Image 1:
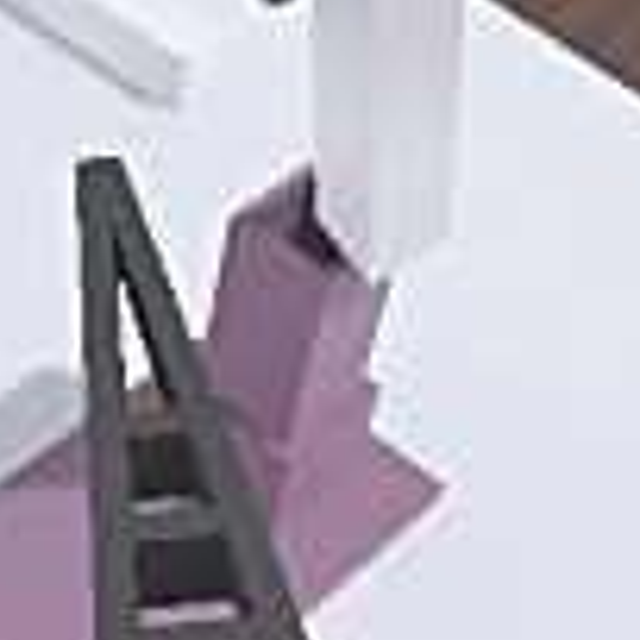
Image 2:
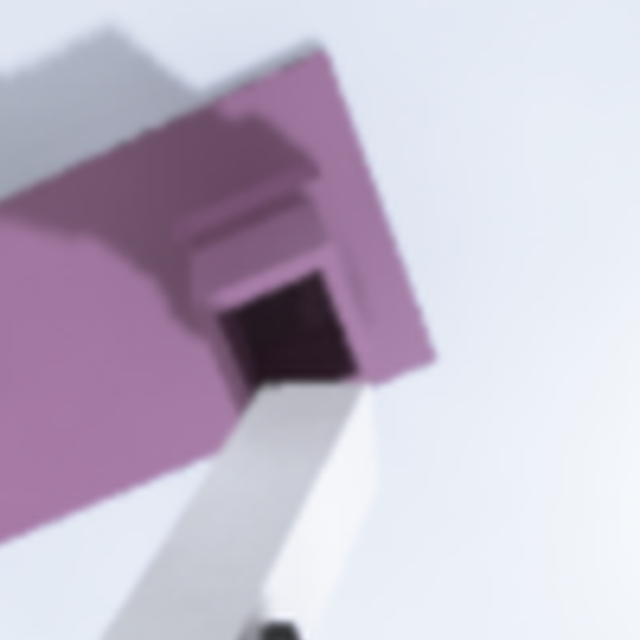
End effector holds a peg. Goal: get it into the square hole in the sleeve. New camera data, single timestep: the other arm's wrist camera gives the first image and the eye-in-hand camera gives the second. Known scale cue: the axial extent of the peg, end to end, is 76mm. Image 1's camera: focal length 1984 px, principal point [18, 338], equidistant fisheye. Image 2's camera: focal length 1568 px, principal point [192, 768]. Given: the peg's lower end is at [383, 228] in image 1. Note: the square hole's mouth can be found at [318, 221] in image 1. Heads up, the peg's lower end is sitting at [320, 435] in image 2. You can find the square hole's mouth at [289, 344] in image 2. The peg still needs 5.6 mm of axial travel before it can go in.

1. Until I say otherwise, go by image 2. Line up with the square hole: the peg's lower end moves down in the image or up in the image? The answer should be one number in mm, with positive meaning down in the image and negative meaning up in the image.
-8.4
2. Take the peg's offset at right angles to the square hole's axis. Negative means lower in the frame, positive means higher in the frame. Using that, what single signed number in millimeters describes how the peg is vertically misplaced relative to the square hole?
-8.4 mm
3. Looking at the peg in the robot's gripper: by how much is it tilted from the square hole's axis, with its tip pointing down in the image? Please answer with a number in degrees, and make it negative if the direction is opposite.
-7
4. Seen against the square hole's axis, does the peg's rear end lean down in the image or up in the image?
Down
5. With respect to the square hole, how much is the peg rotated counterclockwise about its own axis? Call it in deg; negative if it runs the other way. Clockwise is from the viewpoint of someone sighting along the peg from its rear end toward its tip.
-16
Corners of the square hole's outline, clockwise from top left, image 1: [250, 217], [311, 175], [385, 225], [326, 270]
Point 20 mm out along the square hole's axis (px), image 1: [347, 97]
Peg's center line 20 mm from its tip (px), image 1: [385, 129]
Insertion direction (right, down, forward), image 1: [-0.07, 0.68, 0.73]
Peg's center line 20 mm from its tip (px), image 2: [276, 517]
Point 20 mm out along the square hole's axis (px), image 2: [298, 392]
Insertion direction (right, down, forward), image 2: [0.01, -0.47, 0.88]
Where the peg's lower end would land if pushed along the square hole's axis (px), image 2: [317, 420]
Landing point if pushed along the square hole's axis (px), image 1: [374, 261]
